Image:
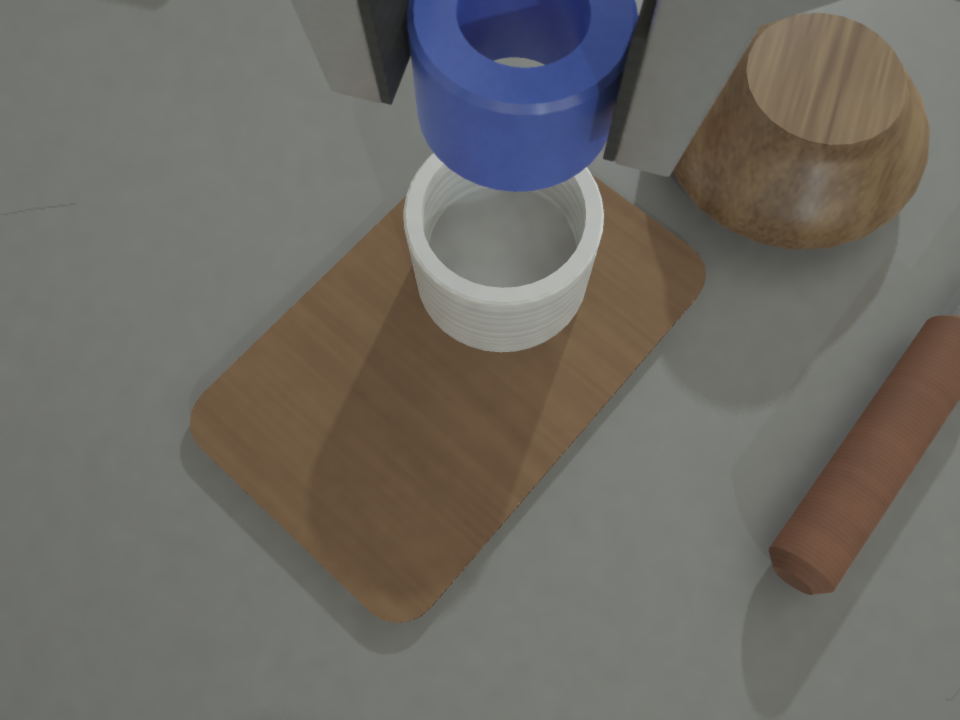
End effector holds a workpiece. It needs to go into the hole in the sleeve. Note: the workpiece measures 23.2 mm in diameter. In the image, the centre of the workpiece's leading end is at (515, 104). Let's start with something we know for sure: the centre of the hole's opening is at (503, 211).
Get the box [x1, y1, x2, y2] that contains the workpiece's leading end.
[417, 24, 613, 191]

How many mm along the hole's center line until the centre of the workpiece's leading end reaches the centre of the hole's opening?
20.3 mm

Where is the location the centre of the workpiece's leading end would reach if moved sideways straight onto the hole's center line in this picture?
(506, 124)

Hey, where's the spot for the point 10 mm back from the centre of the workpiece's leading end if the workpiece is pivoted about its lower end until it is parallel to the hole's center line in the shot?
(518, 44)

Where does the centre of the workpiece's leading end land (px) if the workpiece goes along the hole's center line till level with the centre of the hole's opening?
(511, 194)

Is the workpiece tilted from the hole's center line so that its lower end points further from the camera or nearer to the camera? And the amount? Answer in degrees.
0°

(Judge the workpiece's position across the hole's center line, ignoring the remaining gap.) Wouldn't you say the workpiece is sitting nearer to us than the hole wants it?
No

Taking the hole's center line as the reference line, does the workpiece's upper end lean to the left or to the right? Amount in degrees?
right, 1°

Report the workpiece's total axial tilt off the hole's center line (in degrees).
1°

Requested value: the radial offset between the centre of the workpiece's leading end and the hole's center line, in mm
3.0 mm
